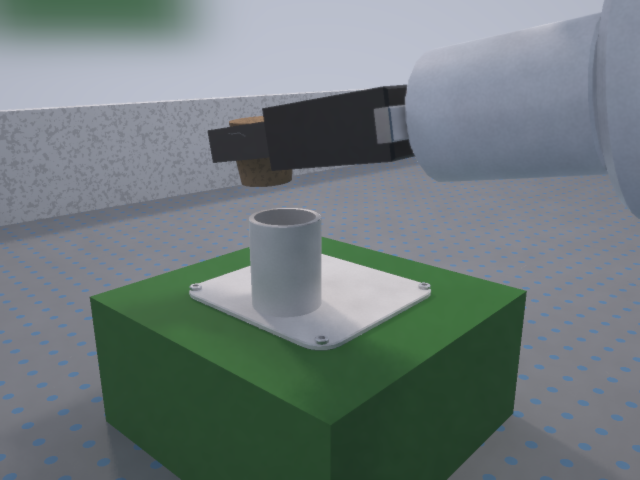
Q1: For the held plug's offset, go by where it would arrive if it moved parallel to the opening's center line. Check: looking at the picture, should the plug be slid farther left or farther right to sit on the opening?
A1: Farther right
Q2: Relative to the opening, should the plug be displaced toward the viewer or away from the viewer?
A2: Toward the viewer
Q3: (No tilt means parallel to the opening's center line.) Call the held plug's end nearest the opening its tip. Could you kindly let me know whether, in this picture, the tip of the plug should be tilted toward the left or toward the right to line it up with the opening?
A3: The tip should be tilted toward the left.
